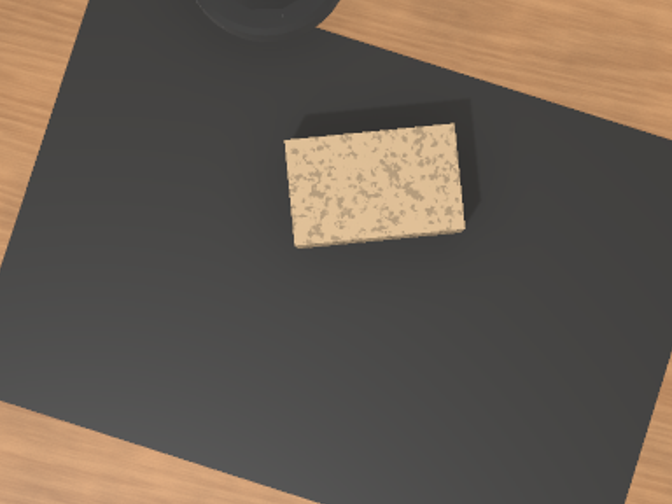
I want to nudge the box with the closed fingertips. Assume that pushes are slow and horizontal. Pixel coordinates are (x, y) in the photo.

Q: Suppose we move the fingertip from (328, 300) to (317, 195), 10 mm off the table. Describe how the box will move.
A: It slides, and turns clockwise by about 25° (seen from above).

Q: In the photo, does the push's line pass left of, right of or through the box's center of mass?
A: Left of it

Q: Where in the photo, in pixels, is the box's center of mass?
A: (374, 187)

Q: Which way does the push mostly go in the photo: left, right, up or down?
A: up
